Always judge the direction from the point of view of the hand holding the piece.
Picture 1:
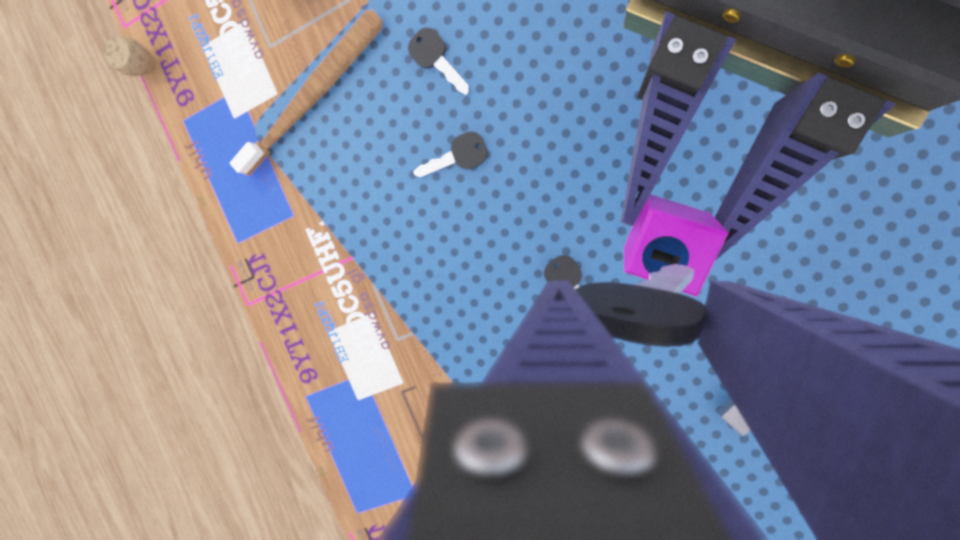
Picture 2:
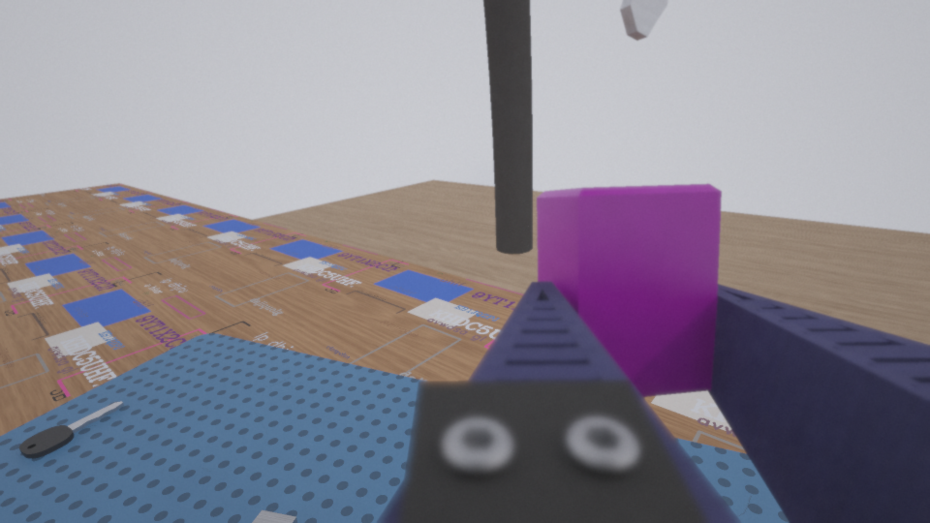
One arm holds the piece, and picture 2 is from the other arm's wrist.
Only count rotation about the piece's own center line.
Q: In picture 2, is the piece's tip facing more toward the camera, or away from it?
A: Toward
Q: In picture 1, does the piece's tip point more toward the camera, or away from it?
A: Away
